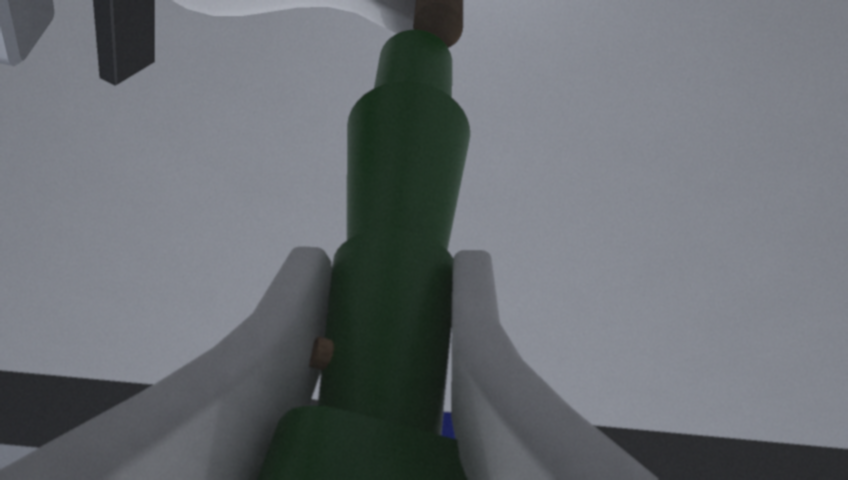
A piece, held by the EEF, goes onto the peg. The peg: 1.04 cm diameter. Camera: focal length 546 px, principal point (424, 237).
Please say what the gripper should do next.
Move the piece 4.0 mm right and 7.2 mm towards the camera. Then slide it straight on.
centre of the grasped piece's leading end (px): (415, 63)
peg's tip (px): (438, 27)
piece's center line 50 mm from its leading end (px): (397, 242)
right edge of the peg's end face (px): (463, 29)
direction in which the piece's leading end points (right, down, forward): [0.05, -0.76, 0.65]
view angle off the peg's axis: 28°
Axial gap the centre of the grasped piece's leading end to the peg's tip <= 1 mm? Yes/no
no
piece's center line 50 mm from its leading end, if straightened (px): (397, 242)
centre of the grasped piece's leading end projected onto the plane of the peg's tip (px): (416, 56)
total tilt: 0°
